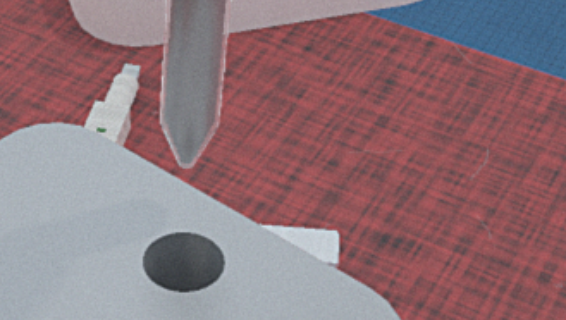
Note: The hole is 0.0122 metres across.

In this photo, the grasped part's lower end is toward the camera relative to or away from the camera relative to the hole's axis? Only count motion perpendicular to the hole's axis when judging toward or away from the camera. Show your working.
Tip at (186, 164), hole at (183, 261)
Gap along the axis ≈ 8.1 mm
Pushed straight in, it lands at (185, 203)
Its miss has a component of 57.9 px away from the camera
Scale that way ≈ 4.71 px/mm
Offset = 57.9 / 4.71 = 12.3 mm
So: away

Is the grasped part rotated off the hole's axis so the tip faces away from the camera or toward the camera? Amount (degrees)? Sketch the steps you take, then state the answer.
If it were straight, the grasped part would be seen about 48° from end-on
It's seen about 53° from end-on
Its top leans 53 - 48 = 5° away from the camera, so its tip points toward the camera
So: toward, 5°

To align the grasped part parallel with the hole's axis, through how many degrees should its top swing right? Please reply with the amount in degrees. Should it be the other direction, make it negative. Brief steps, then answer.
Tip at (186, 164)
20 mm back along its center line: (195, 47)
If it were straight, that would be at (188, 54)
The difference has a component of 6.5 px right
At about 7.29 px/mm, that's 6.5 / 7.29 = 0.9 mm
Its top leans asin(0.9 / 20) = 3° that way, so its tip points left
So: -3
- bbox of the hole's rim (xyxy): [142, 232, 225, 292]
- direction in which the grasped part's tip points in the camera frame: [-0.04, 0.71, 0.70]
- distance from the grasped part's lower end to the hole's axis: 12.3 mm
